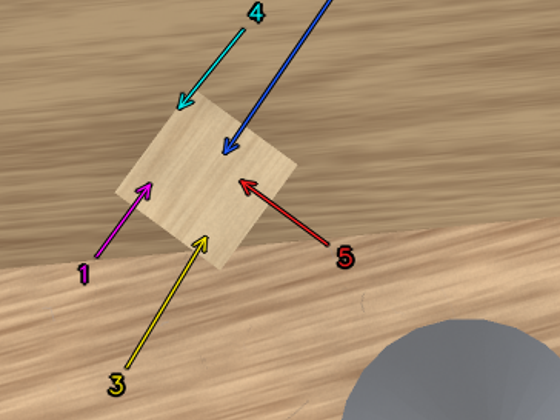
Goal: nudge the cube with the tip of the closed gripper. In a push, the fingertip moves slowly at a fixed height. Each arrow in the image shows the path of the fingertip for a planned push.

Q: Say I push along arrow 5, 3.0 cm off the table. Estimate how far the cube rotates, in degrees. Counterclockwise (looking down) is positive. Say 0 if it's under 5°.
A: 21
